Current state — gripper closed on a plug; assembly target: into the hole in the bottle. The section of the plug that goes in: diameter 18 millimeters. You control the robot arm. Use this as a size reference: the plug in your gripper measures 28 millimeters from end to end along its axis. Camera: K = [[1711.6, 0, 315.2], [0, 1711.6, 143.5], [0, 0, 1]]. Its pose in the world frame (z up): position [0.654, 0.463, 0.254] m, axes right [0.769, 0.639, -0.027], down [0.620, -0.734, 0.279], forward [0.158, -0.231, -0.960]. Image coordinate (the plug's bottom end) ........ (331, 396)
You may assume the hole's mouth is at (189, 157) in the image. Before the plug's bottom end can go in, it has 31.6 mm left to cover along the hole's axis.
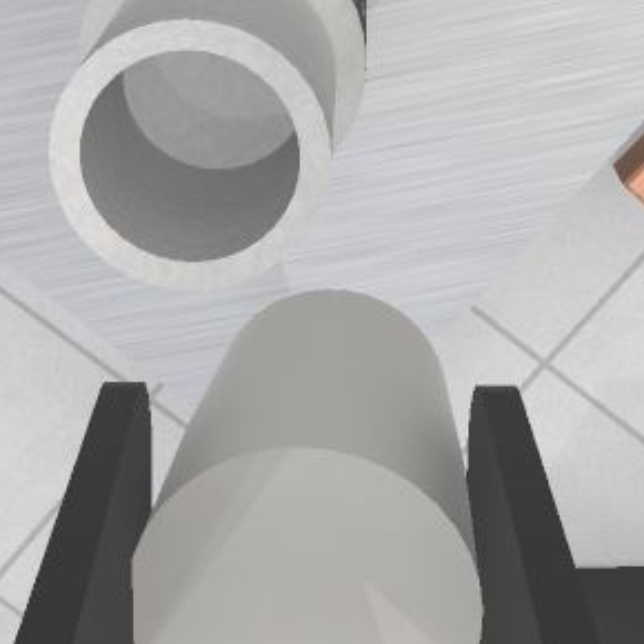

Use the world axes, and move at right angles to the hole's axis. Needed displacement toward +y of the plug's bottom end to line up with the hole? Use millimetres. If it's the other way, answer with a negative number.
-2
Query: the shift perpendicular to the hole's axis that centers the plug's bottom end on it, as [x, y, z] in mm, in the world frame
[-14.7, -2.3, 0.0]
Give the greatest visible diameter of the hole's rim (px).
221 px
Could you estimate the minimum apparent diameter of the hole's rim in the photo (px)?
209 px
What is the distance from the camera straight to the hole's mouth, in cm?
14.7 cm
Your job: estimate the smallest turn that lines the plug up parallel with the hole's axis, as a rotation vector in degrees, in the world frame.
[-1, 2, 0]
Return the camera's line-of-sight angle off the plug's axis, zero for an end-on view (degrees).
24°
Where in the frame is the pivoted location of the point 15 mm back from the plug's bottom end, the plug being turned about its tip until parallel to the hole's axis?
(327, 501)
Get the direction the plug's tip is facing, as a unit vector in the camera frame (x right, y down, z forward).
[0.06, -0.27, 0.96]
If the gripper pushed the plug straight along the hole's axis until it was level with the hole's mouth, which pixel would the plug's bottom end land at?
(338, 243)
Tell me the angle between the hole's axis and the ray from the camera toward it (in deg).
18°
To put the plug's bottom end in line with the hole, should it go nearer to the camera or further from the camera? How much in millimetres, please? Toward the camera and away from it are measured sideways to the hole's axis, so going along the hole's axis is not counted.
nearer, 5 mm
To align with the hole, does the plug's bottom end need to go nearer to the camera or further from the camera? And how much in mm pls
nearer, 5 mm
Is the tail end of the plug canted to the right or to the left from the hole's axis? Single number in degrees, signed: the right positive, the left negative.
-2
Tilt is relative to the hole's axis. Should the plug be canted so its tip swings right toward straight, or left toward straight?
Left
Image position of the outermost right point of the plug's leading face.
(444, 418)
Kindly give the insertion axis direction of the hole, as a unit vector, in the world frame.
[0.00, 0.00, -1.00]
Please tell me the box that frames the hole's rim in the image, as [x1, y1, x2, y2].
[79, 50, 300, 261]
